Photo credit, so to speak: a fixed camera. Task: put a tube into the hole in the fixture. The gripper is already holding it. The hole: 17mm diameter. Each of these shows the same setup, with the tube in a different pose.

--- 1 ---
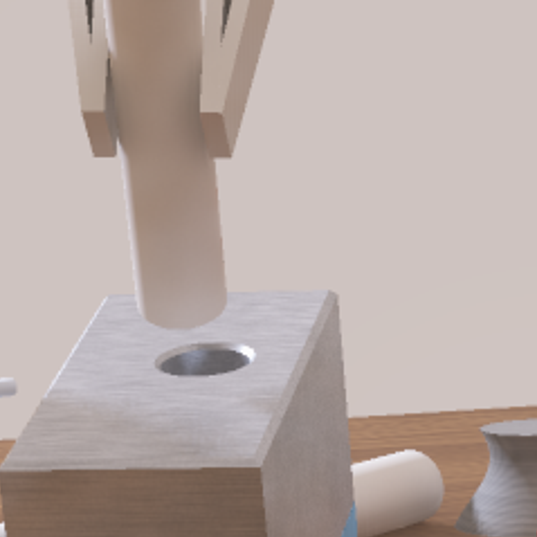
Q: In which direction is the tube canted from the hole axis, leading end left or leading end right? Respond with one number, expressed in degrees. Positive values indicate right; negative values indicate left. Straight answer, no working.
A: 0.0
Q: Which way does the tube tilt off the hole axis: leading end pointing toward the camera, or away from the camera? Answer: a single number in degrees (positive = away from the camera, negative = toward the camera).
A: 19.7
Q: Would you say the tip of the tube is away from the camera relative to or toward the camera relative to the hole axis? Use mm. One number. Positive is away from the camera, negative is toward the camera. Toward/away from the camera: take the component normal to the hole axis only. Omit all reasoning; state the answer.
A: -3.0
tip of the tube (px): (182, 301)
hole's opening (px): (204, 359)
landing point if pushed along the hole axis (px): (188, 365)
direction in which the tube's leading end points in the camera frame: [0.01, 0.72, 0.69]

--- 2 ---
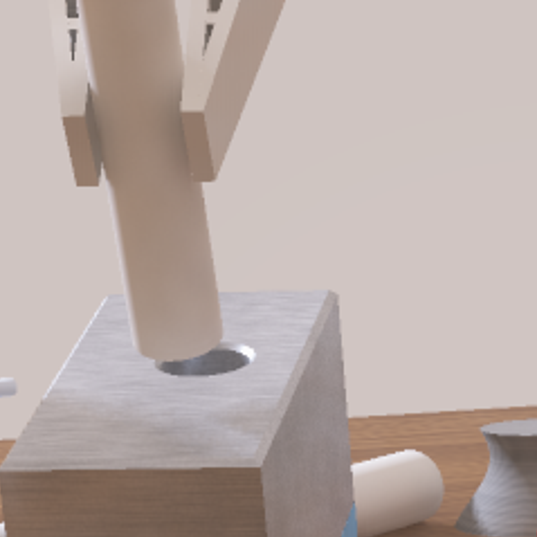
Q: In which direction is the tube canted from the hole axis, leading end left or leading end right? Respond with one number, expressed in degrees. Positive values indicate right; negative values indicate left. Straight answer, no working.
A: 2.7
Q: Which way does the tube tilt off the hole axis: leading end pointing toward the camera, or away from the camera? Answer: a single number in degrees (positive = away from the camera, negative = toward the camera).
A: 12.6
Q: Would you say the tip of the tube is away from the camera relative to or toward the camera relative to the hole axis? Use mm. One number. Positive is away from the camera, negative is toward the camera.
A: -15.2
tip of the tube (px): (178, 336)
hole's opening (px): (204, 359)
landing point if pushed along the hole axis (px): (183, 388)
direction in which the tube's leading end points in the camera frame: [0.07, 0.79, 0.60]

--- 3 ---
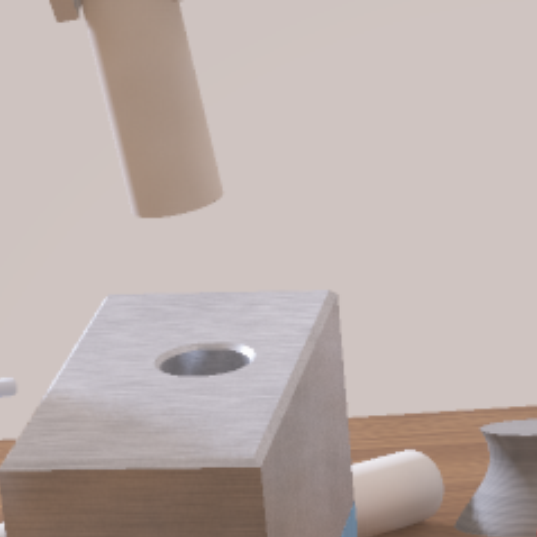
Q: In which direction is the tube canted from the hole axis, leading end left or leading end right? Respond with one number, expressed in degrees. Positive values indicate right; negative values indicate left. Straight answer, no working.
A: 7.5
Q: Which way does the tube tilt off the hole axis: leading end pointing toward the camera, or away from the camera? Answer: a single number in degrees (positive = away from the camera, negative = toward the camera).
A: -1.7
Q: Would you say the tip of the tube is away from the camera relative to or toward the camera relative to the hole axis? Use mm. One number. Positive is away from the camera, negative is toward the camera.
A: -20.4
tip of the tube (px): (177, 202)
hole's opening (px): (204, 359)
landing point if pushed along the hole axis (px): (196, 397)
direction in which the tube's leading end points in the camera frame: [0.18, 0.90, 0.39]

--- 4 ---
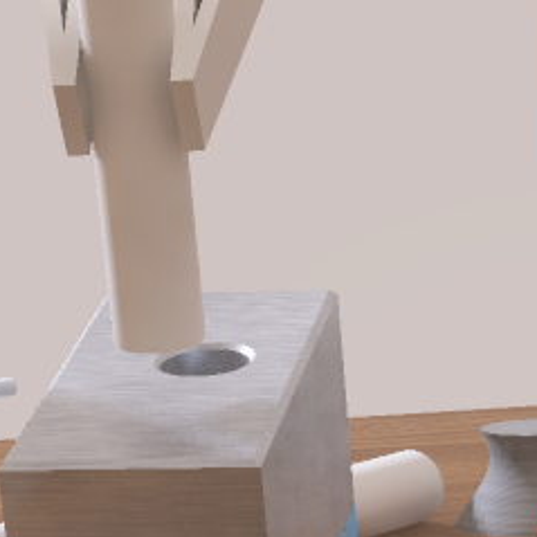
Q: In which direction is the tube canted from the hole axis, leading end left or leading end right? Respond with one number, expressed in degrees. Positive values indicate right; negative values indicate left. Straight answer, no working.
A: 0.0
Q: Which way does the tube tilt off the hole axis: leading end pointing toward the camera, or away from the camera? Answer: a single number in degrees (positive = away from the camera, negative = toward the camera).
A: 0.0
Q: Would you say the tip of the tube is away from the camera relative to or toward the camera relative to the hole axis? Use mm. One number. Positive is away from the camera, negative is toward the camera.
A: -15.9
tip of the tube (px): (160, 338)
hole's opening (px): (204, 359)
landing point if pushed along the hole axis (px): (165, 391)
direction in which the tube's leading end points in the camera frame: [0.05, 0.91, 0.41]

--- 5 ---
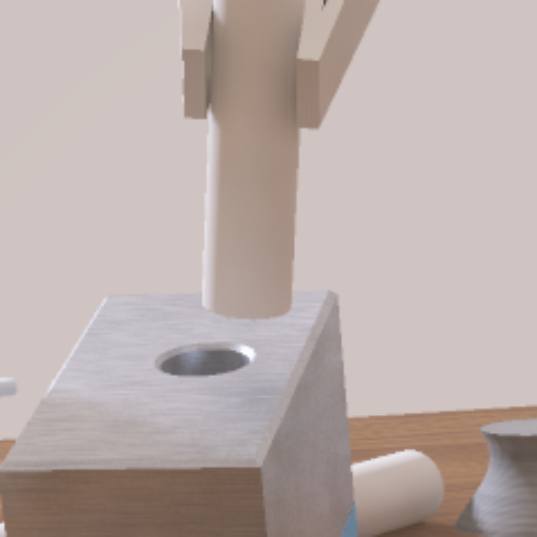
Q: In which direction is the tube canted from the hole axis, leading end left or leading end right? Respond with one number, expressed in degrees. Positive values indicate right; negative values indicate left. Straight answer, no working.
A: -7.3
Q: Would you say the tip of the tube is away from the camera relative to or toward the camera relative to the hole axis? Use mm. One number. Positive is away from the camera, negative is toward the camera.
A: 1.9
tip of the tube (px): (246, 304)
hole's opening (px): (204, 359)
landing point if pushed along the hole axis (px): (251, 351)
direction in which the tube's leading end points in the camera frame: [-0.08, 0.91, 0.41]

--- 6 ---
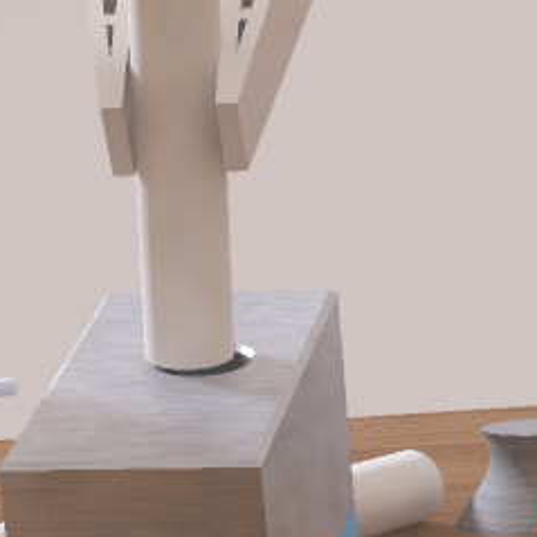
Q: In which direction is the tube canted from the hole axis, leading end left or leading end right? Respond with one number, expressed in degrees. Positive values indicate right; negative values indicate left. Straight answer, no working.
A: -3.0
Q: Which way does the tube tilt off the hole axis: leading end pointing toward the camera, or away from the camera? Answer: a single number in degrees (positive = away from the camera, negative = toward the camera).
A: -0.6
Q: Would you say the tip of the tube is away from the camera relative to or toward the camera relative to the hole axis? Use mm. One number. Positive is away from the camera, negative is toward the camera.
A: 1.4
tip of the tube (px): (189, 355)
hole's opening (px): (204, 359)
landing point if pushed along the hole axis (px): (189, 358)
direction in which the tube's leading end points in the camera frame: [0.00, 0.92, 0.40]

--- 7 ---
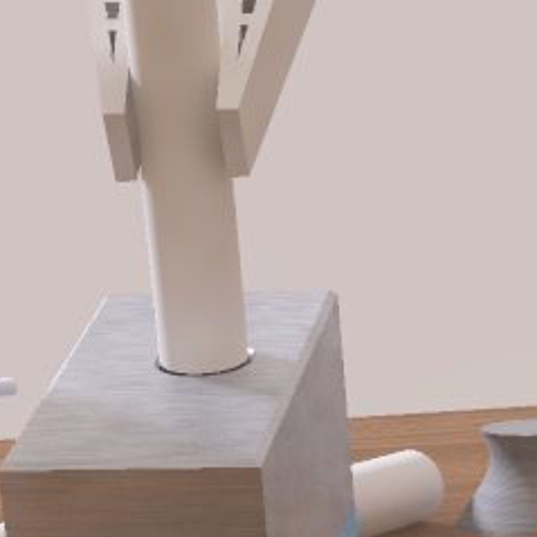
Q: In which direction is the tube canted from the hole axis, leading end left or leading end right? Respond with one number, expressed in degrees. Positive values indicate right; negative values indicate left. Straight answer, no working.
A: 0.0
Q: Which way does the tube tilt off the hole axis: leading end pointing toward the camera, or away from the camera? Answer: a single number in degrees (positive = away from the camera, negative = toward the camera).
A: 0.0
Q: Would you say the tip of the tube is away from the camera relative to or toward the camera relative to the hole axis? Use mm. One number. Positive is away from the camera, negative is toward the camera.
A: 0.0
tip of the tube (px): (204, 358)
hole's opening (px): (204, 359)
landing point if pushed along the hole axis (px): (204, 359)
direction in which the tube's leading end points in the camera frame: [0.05, 0.91, 0.41]

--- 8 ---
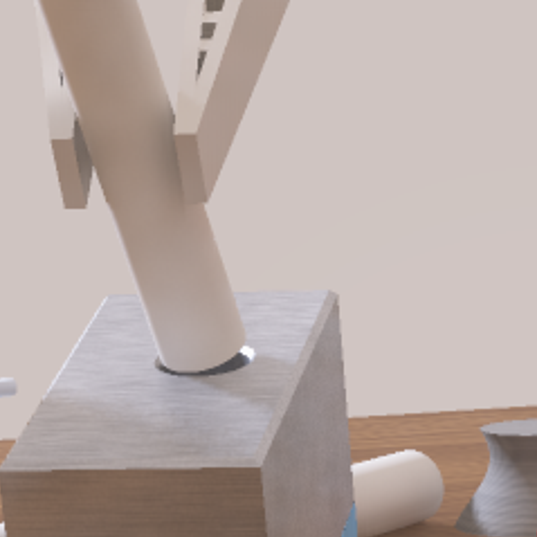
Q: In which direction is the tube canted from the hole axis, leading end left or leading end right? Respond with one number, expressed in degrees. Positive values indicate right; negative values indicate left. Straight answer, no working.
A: 11.2
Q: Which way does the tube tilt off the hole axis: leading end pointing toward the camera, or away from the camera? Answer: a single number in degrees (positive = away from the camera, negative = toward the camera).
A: 12.4
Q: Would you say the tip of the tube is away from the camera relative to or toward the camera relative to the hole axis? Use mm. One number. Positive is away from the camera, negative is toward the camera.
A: 0.0
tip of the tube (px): (203, 346)
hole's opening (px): (204, 359)
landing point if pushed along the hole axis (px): (204, 359)
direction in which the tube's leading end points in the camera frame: [0.22, 0.77, 0.60]
